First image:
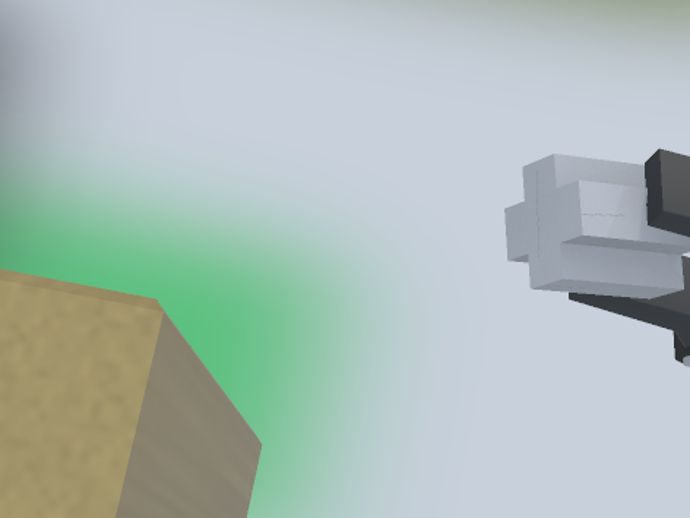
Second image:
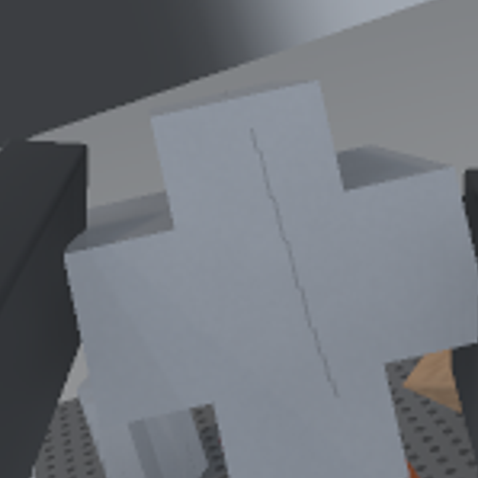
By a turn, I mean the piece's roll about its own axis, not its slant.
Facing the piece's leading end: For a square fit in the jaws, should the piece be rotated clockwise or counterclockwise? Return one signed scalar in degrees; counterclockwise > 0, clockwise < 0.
16
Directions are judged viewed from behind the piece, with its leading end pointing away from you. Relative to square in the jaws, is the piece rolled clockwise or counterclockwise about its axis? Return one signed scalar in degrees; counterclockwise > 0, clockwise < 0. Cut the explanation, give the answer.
16
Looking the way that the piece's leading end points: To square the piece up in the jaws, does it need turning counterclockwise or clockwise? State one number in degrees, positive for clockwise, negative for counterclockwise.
16
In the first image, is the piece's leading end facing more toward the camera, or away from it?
Toward
